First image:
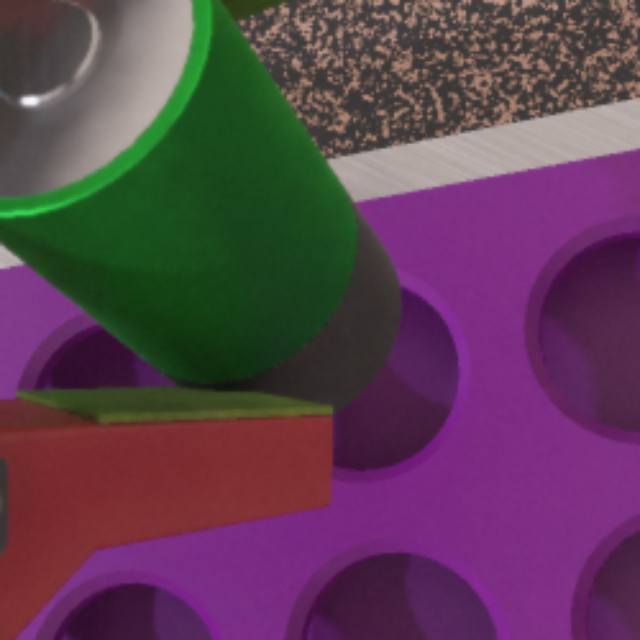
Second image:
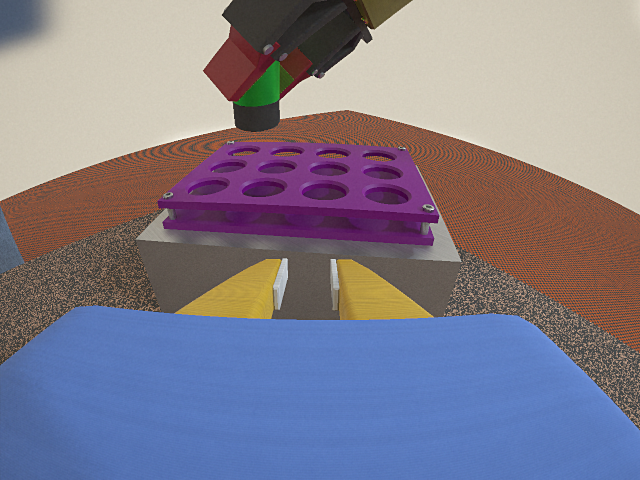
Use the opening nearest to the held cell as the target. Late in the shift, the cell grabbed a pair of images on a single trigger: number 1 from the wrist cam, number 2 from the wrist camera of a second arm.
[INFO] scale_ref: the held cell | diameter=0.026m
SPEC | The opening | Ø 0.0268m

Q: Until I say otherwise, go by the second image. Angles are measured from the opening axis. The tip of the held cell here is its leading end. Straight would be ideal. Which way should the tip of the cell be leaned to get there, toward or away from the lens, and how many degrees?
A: Toward the lens, 14°

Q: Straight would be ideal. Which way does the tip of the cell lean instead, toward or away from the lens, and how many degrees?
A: Away from the lens, 14°

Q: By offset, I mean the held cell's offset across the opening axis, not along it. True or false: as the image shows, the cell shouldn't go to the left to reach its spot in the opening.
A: True
